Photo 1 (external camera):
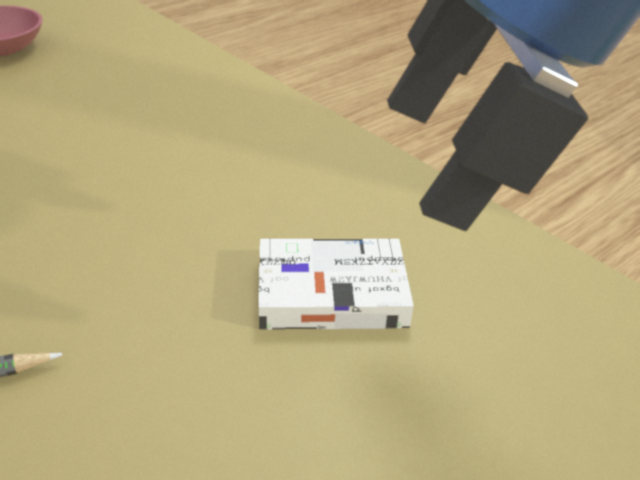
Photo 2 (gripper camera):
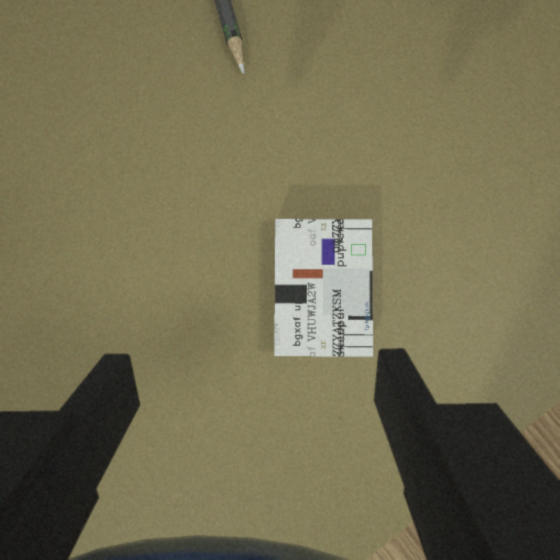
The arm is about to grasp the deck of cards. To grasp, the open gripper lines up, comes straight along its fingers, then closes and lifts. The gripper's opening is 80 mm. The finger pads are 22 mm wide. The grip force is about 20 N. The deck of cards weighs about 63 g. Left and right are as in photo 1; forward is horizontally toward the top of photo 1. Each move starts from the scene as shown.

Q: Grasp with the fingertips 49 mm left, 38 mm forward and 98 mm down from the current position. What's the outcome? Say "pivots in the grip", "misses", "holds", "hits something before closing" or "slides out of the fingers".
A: holds

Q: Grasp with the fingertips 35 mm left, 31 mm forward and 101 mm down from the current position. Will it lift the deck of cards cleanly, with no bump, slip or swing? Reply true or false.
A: true

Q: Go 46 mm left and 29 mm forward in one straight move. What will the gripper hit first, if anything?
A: Nothing

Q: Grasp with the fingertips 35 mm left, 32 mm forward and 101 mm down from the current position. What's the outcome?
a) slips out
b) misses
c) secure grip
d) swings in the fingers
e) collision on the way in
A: c

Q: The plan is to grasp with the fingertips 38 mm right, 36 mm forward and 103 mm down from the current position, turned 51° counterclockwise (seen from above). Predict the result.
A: A finger hits the deck of cards on the way in.

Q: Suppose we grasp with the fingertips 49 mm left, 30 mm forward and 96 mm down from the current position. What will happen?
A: It's held firmly, and lifts cleanly.
